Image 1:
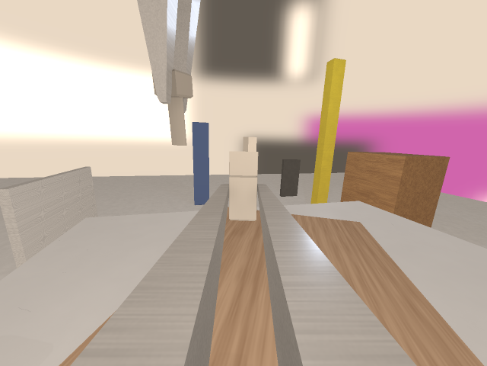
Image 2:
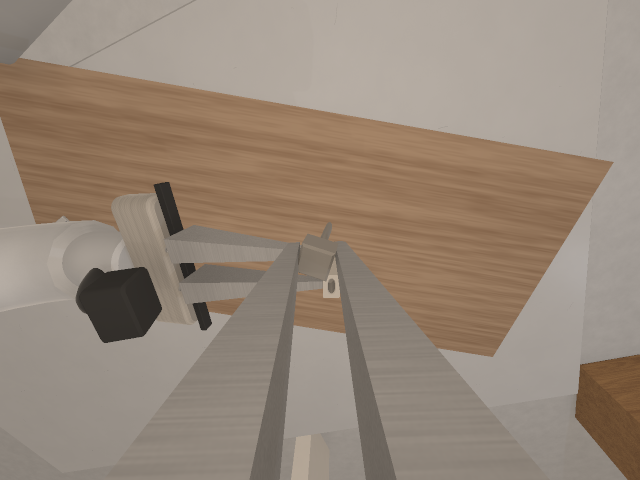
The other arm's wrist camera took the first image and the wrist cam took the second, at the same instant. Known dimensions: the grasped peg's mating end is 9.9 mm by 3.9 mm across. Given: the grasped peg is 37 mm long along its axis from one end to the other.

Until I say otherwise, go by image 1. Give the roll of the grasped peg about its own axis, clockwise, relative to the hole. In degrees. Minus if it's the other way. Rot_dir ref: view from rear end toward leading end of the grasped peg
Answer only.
+15.9
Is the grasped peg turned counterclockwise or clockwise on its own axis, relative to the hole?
clockwise
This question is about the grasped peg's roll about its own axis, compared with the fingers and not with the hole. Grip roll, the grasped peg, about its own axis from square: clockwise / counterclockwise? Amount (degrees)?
clockwise, 15.8 degrees
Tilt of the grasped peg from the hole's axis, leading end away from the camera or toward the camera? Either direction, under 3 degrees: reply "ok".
away
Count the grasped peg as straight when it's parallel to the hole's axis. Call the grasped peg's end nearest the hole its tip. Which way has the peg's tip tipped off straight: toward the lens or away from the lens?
Away from the lens, by 11.3°.
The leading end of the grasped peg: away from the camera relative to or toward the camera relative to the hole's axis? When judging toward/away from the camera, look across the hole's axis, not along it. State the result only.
away
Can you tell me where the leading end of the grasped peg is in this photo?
(179,145)
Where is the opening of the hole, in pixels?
(244,151)
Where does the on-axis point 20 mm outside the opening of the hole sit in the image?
(244,116)
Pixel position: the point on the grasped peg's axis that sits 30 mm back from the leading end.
(173,87)
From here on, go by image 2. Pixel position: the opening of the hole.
(331,286)
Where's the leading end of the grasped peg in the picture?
(327,230)
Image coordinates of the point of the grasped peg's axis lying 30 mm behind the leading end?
(317,255)
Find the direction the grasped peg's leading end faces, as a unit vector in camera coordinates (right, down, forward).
[0.18, -0.40, 0.90]
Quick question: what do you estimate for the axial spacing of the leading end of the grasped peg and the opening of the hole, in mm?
3 mm
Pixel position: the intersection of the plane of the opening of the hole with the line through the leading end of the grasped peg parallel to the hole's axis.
(327,228)
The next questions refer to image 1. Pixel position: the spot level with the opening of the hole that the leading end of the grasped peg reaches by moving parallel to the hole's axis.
(179,150)
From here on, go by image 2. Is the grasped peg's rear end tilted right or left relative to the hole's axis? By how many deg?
left, 11.4 degrees
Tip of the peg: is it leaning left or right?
Right.
